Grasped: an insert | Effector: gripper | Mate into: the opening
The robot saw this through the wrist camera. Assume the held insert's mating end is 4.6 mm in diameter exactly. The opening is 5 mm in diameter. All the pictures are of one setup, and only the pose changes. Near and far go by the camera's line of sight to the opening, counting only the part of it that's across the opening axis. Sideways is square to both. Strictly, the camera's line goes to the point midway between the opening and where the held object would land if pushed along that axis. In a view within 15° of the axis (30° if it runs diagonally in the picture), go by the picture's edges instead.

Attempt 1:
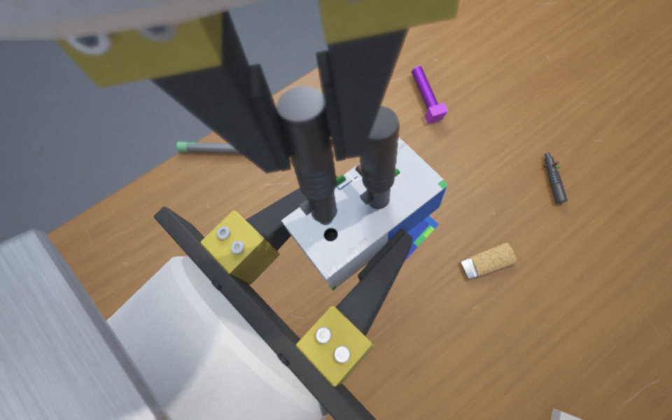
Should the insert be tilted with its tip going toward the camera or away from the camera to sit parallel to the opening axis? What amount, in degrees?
6° away

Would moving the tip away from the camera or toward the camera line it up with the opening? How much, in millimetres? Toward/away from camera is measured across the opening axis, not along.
1.3 mm toward
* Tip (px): (325, 219)
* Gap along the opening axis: 10.9 mm

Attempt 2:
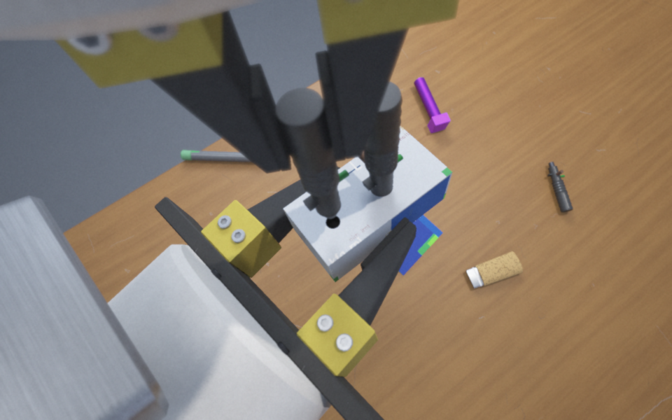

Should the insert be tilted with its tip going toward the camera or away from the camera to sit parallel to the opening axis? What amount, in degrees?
0°

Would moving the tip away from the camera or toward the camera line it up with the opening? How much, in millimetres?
0.0 mm
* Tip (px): (330, 212)
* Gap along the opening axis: 7.3 mm

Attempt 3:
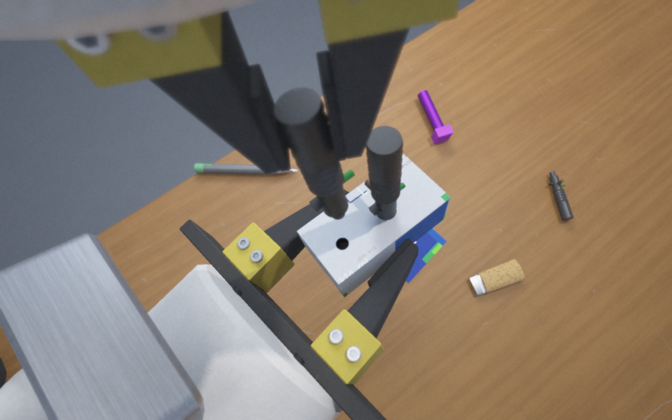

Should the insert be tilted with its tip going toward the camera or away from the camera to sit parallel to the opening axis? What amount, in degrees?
1° away

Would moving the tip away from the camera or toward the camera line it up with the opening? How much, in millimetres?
0.7 mm toward
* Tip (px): (338, 213)
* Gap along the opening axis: 22.8 mm

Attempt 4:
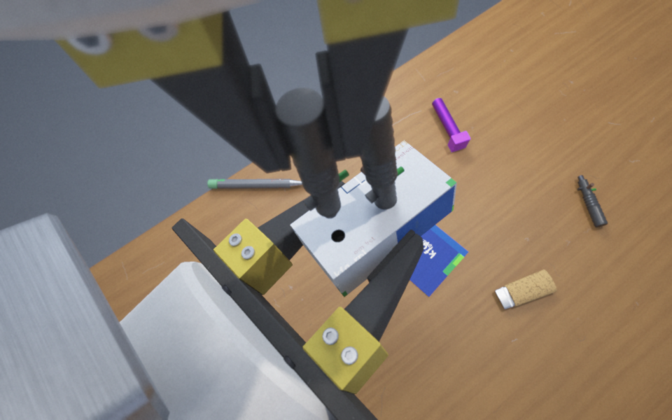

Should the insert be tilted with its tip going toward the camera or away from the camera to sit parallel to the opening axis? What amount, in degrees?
6° toward

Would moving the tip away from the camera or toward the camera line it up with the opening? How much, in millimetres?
2.6 mm toward
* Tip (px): (330, 212)
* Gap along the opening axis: 11.3 mm

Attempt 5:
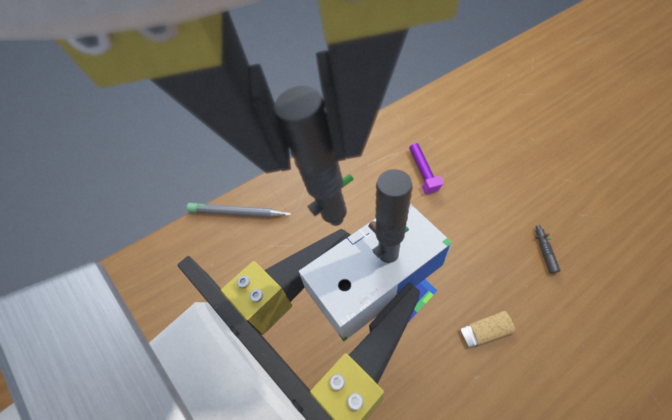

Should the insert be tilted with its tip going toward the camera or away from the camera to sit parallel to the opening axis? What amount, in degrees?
2° toward

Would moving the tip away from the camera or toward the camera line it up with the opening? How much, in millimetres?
9.1 mm toward
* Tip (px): (336, 219)
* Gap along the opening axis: 29.9 mm

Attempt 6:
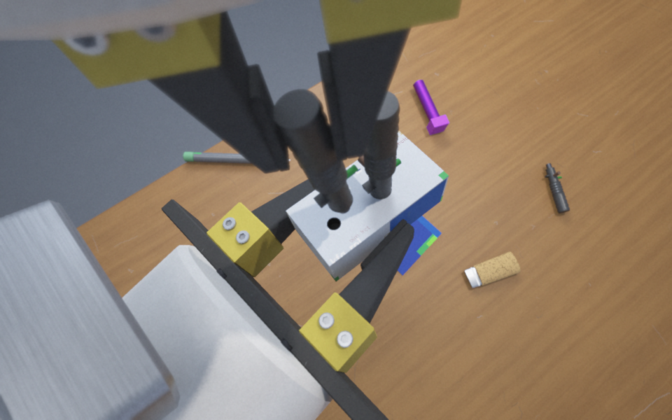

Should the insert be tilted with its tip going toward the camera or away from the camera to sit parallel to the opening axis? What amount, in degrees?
1° toward

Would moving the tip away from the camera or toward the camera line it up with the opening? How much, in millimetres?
1.0 mm away
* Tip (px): (343, 207)
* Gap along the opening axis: 12.2 mm

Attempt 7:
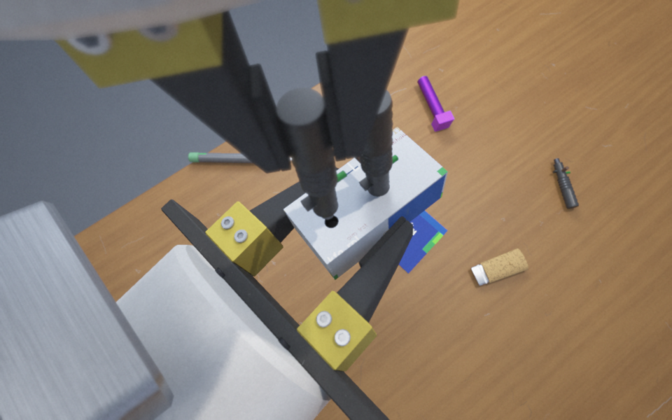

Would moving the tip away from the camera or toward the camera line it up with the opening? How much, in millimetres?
1.9 mm away
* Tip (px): (327, 213)
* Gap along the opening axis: 10.8 mm

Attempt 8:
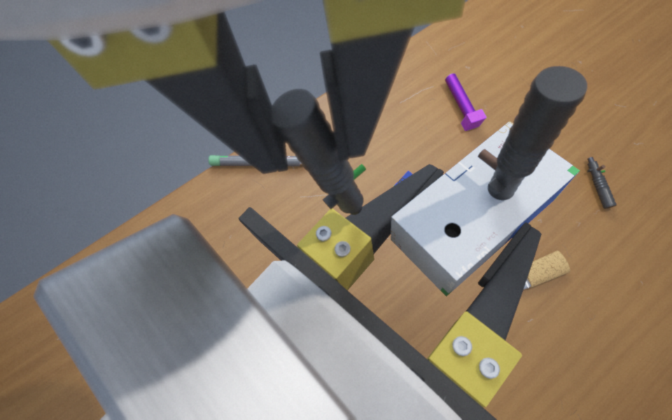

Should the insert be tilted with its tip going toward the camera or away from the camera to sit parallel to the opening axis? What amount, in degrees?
3° toward

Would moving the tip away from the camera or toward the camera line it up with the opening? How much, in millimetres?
3.2 mm toward
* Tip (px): (355, 208)
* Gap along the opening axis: 1.3 mm
